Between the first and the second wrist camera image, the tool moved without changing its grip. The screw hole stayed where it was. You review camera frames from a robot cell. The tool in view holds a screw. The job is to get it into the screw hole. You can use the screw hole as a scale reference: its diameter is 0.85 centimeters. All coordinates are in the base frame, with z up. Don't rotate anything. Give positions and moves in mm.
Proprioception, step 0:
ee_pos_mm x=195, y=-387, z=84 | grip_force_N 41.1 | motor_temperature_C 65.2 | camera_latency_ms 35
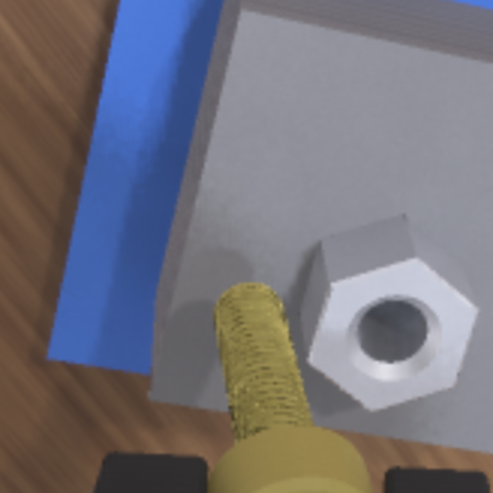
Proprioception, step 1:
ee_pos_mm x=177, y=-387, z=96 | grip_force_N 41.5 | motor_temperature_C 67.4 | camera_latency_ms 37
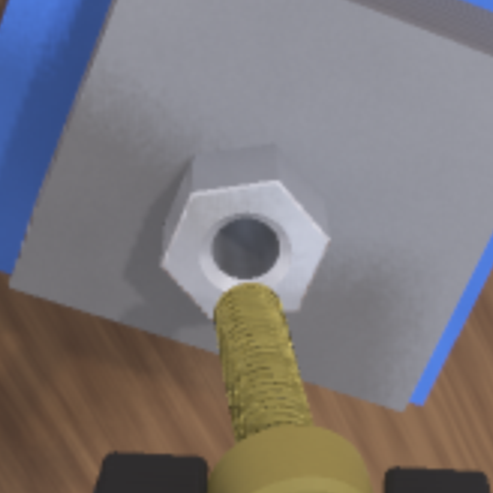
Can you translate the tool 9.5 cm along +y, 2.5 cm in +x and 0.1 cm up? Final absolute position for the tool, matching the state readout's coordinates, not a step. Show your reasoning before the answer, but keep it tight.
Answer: Now at x=177, y=-387, z=96
Move by x=25, y=95, z=1
x: 177 + 25 = 202
y: -387 + 95 = -292
z: 96 + 1 = 97
=> x=202, y=-292, z=97
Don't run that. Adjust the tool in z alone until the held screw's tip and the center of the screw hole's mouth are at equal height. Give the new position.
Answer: x=177, y=-387, z=82
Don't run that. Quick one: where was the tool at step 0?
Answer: x=195, y=-387, z=84
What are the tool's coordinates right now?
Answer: x=177, y=-387, z=96
